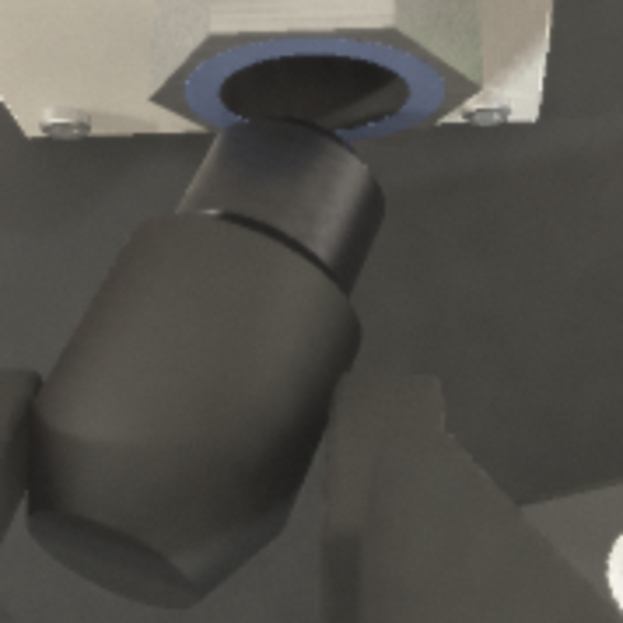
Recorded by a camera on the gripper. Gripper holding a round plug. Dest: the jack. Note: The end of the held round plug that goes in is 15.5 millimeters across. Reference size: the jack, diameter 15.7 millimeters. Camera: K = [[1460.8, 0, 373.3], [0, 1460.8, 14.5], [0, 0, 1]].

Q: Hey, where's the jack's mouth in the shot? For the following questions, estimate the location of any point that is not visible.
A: (315, 94)

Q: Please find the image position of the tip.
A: (308, 160)

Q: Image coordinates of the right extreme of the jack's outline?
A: (410, 94)

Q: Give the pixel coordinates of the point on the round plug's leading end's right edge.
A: (368, 179)

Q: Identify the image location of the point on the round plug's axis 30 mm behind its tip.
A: (151, 479)

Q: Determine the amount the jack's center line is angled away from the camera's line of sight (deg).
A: 66.2 degrees

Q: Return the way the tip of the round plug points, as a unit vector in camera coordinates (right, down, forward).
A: [0.34, -0.69, 0.63]

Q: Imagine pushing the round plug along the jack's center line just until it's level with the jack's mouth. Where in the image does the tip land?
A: (309, 123)

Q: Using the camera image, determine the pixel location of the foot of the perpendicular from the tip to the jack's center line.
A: (315, 133)

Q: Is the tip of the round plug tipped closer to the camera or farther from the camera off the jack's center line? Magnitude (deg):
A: farther, 14.6 degrees

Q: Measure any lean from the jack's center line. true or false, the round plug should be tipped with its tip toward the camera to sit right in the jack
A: true

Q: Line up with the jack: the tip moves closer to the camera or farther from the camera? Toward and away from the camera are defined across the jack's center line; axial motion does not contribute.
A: closer

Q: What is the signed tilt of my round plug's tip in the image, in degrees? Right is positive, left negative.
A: 21.7°

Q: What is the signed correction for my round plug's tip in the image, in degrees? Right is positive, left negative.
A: -21.7°

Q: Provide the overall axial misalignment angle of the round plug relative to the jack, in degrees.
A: 25.9 degrees
